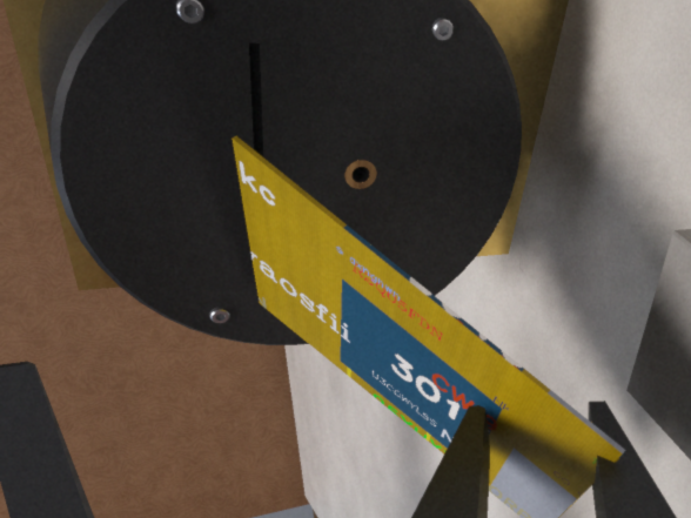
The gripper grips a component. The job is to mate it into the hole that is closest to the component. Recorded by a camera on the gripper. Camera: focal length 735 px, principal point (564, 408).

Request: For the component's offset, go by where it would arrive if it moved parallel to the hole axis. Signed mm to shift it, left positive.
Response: -6 mm
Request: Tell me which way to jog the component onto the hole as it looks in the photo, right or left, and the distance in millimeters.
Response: Right, 6 millimeters
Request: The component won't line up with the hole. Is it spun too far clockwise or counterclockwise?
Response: It's spun 12.1° too far counterclockwise.
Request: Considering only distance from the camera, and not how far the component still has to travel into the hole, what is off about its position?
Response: It is too far from the camera
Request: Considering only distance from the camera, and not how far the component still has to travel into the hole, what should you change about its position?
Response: Move it closer to the camera
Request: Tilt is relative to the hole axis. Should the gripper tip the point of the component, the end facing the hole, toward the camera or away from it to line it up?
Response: Away from it
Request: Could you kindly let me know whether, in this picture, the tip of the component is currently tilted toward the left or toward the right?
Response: The tip is tilted toward the left.
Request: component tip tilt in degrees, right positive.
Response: -27.1
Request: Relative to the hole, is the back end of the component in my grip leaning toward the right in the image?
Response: Yes
